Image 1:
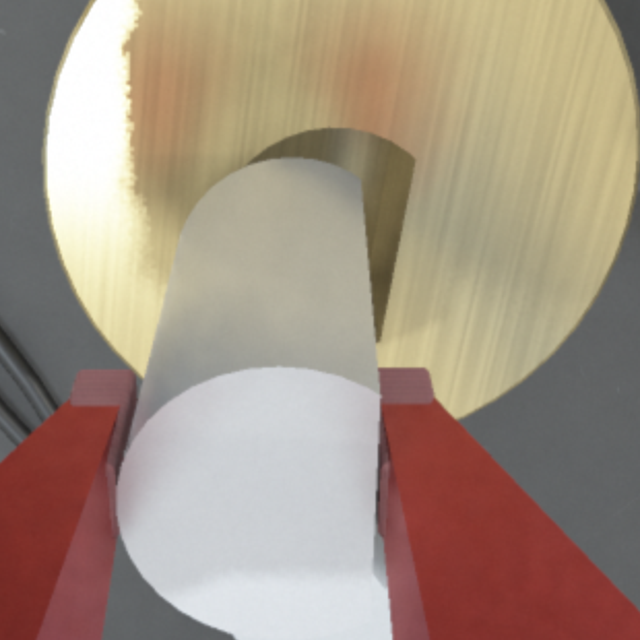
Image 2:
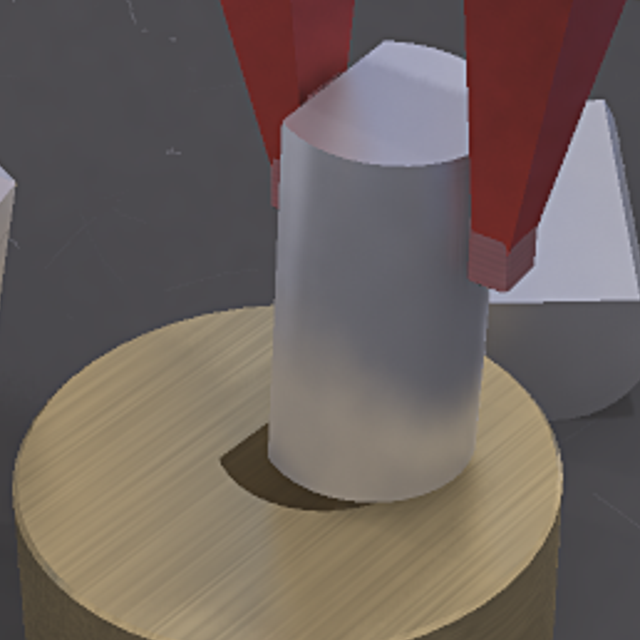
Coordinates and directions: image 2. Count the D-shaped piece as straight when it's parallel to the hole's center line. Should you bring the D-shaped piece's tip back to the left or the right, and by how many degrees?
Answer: The right, 2.7°
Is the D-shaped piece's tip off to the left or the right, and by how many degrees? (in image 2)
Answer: The left, 2.7°
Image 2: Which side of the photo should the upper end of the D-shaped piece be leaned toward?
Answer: The left.
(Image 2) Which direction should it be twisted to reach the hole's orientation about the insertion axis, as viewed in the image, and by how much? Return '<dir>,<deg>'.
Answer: clockwise,8.1
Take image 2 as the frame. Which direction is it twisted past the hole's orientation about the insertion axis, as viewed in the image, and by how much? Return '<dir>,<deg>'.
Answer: counterclockwise,8.1
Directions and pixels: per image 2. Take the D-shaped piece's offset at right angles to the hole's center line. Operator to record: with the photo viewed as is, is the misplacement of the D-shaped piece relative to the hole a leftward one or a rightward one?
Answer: Rightward
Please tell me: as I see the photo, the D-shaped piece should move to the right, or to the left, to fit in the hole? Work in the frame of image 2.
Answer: To the left
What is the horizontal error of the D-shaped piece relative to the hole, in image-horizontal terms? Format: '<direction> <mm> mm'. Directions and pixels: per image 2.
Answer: right 7.1 mm
